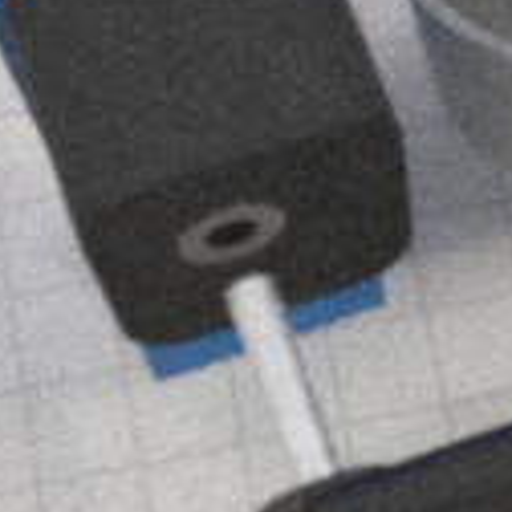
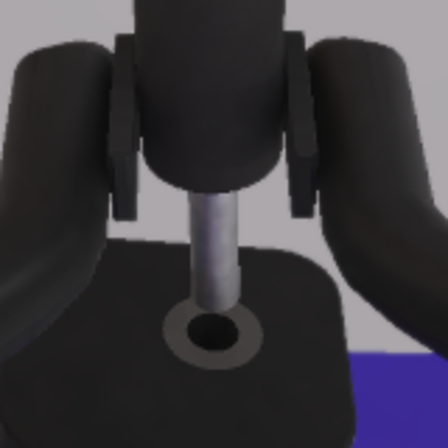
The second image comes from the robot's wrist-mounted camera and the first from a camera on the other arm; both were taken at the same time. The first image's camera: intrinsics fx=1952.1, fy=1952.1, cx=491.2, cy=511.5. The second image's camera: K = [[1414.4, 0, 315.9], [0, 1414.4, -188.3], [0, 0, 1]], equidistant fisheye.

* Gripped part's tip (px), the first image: (246,281)
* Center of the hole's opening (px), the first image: (231,234)
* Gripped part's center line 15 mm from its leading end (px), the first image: (310,455)
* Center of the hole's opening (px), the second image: (212,332)
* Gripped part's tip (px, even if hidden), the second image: (215,299)
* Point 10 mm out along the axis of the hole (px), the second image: (224,254)
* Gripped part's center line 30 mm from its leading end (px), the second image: (209,23)
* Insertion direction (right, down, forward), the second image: [-0.14, 0.88, 0.46]
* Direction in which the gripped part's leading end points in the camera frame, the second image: [-0.03, 0.88, 0.47]
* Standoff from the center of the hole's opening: 4.2 mm
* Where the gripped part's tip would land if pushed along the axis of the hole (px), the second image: (211,330)
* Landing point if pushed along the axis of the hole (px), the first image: (230,235)
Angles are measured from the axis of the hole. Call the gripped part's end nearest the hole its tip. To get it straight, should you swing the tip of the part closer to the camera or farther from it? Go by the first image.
farther
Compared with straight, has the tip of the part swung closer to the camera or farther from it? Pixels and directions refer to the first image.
closer
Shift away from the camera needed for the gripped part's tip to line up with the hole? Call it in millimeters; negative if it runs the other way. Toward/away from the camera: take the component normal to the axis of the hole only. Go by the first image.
-0.2
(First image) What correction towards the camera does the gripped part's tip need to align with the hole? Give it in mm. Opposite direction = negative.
+0.2
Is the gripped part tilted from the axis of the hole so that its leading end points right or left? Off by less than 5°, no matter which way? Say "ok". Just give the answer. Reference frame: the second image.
Right
